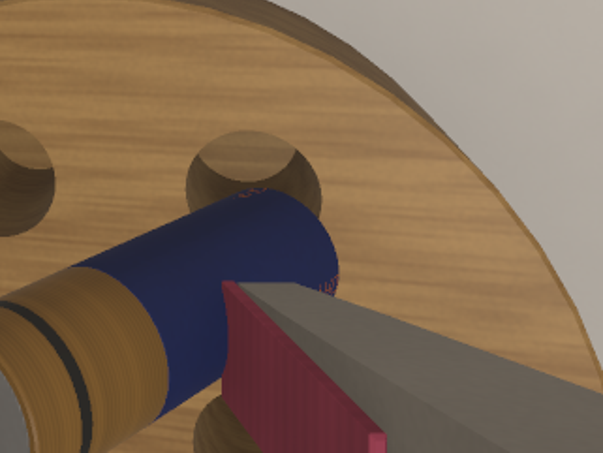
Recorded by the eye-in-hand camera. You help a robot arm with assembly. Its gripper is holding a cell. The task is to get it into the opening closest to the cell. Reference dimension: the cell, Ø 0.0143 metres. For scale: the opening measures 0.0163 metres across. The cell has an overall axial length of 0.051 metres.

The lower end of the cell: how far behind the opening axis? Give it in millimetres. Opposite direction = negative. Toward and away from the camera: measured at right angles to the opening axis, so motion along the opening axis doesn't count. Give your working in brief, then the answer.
Tip at x=275, y=252, opening at x=252, y=194
Gap along the axis ≈ 18.8 mm
Pushed straight in, it lands at x=265, y=201
Its miss has a component of 8.5 px away from the viewer
Scale that way ≈ 7.94 px/mm
Offset = 8.5 / 7.94 = 1.1 mm
Answer: 1.1

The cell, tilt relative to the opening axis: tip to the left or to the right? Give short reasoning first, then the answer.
Tip at x=275, y=252
30 mm back along its center line: x=114, y=339
If it were straight, that would be at x=297, y=377
The difference has a component of 180.4 px to the left
At about 12.01 px/mm, that's 180.4 / 12.01 = 15.0 mm
Its back end leans asin(15.0 / 30) = 30° that way, so its tip points to the right
Answer: Right

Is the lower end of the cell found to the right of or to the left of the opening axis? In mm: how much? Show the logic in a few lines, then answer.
Tip at x=275, y=252, opening at x=252, y=194
Gap along the axis ≈ 18.8 mm
Pushed straight in, it lands at x=265, y=201
Its miss has a component of 12.3 px to the right
Scale that way ≈ 8.35 px/mm
Offset = 12.3 / 8.35 = 1.5 mm
Answer: Right, 1.5 mm

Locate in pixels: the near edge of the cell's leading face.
x=266, y=187

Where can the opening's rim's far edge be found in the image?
x=262, y=257

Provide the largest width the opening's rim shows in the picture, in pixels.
139 px

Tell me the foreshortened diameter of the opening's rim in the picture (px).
123 px

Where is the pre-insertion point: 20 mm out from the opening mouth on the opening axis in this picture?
x=259, y=247
